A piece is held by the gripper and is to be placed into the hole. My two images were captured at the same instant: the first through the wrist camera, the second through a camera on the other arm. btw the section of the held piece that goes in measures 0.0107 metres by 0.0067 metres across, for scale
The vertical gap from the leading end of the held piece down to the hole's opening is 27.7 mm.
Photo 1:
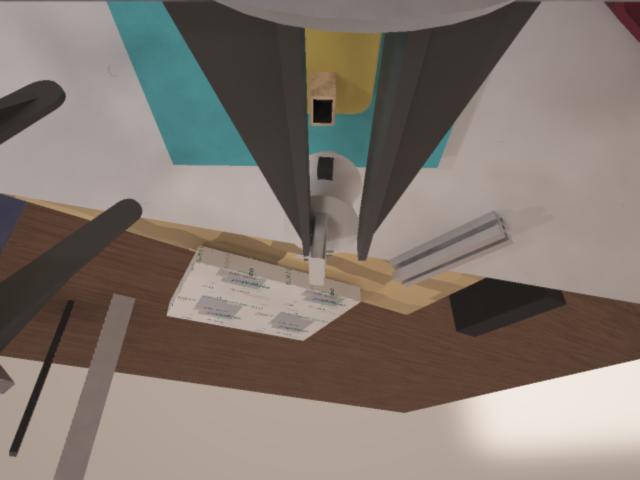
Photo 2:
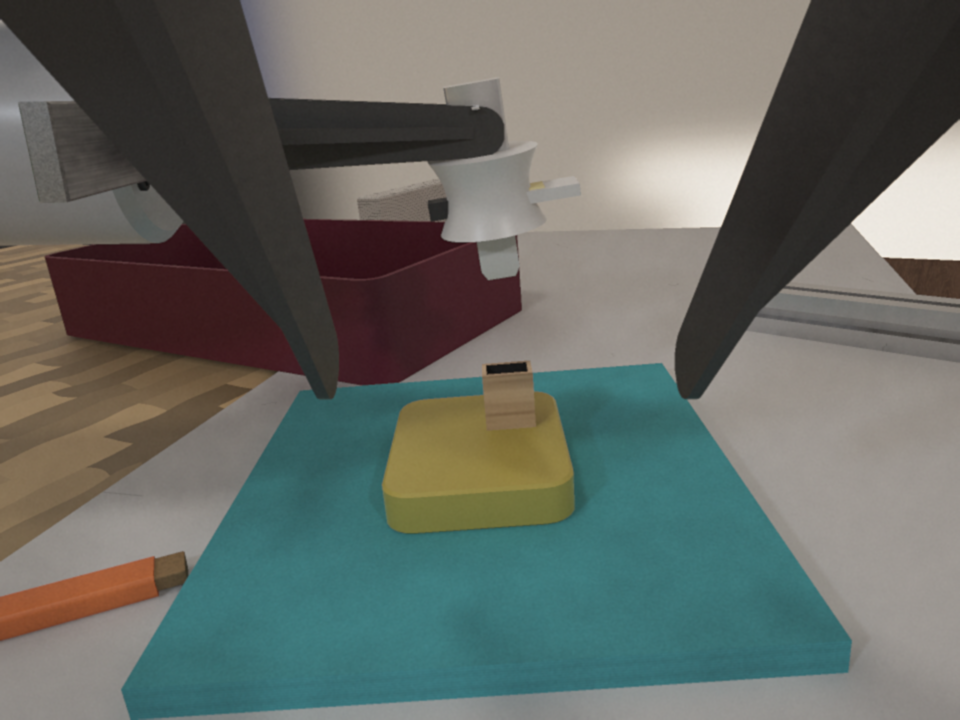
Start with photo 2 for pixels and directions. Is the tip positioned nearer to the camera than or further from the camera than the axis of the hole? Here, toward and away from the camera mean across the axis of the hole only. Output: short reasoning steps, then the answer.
Photo 2: tip at (501, 275), hole at (506, 368)
Photo 1: tip at (329, 159), hole at (322, 111)
Let g be the gap along the axis, d the offset away from photo 2's camera, and s the offset to the right in photo 2
s ≈ 0.5 mm
In photo 2 it looks 26.8 mm out along the axis: 0.94 g + 0.35 d = 26.8
In photo 1 it looks 2.5 mm across the axis (right is positive): 1.0 d - 0.04 s = 2.5
Solving: g = 27.6 mm, d = 2.5 mm
Answer: Further

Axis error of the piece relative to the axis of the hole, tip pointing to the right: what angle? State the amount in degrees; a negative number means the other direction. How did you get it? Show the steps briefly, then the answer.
Tip at (501, 275)
50 mm back along its center line: (472, 92)
If it were straight, that would be at (488, 89)
The difference has a component of 15.3 px to the left
At about 3.84 px/mm, that's 15.3 / 3.84 = 4.0 mm
Its back end leans asin(4.0 / 50) = 5° that way, so its tip points to the right
Answer: 5

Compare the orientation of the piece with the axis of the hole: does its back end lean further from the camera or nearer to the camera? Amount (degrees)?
Nearer, 5 deg
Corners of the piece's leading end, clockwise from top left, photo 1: (323, 150), (336, 151), (335, 167), (322, 166)
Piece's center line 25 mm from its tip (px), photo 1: (324, 206)
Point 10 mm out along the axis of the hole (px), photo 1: (322, 127)
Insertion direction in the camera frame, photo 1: [0.00, -0.83, 0.56]
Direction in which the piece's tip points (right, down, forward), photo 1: [0.09, -0.78, 0.62]
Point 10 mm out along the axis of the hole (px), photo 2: (504, 336)
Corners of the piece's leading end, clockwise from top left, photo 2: (487, 274), (514, 270), (515, 275), (488, 280)
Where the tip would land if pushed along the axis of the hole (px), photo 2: (508, 365)
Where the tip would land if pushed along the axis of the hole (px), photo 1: (328, 112)

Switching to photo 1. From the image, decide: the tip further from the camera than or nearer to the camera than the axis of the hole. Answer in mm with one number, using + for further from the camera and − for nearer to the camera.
0.6
